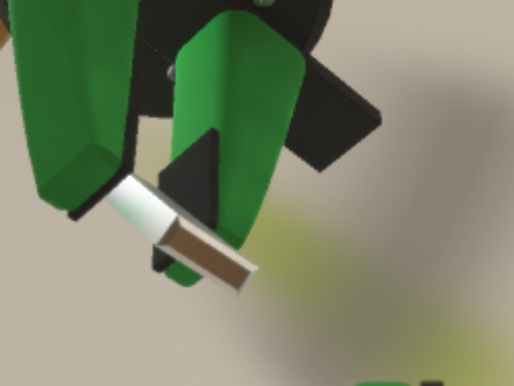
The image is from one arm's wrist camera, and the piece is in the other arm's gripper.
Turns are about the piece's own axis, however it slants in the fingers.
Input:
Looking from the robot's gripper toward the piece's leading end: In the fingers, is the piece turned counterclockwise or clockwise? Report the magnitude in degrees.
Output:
0°
